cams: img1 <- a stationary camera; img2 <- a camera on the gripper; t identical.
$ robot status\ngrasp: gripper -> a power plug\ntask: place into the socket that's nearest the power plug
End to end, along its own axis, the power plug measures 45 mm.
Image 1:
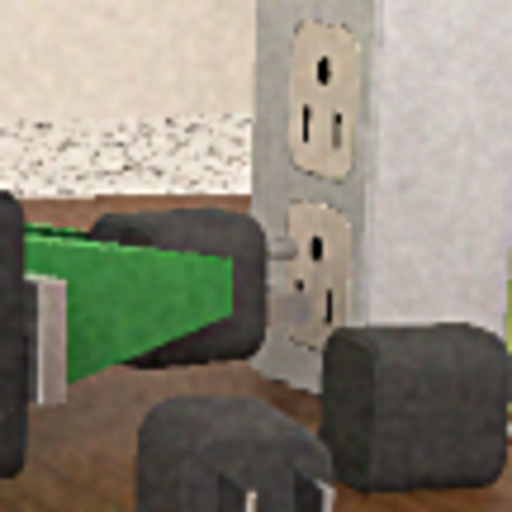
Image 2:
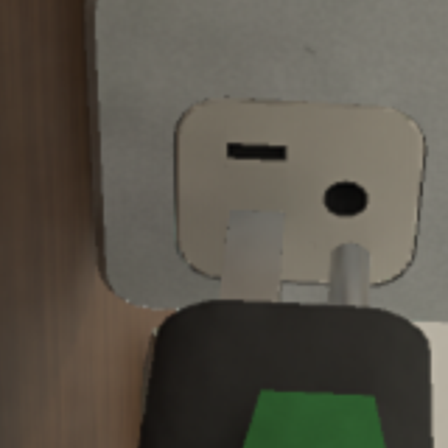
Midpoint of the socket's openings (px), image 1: [315, 278]
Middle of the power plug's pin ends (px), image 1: [291, 277]
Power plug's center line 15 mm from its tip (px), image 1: [236, 282]
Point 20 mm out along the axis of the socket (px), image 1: [233, 281]
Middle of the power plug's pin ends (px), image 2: [300, 250]
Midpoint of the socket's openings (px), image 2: [297, 196]
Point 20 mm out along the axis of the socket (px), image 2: [289, 308]
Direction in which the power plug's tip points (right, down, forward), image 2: [0.01, -0.66, 0.75]
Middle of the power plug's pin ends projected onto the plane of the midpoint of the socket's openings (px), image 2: [303, 212]
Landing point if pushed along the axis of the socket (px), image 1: [320, 276]

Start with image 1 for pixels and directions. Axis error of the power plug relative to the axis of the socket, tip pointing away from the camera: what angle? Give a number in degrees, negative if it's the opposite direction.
11.2

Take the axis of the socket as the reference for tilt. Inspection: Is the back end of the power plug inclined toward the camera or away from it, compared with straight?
The back end is inclined 11.2° toward the camera.

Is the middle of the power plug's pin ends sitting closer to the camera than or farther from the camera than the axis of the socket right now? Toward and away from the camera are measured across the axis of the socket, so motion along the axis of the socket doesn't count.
Closer

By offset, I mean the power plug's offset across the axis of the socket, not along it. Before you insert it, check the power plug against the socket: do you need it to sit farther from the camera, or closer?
Farther

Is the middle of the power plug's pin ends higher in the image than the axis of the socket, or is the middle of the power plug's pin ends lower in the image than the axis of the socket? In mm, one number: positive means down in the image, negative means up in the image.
0

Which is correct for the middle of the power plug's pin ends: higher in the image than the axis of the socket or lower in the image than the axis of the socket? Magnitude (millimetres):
0 mm

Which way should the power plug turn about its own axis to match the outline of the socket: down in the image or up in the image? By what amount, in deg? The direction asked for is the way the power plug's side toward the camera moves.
0.0°

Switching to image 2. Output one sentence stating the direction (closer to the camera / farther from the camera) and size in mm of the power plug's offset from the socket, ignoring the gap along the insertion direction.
The power plug is 2 mm farther from the camera.
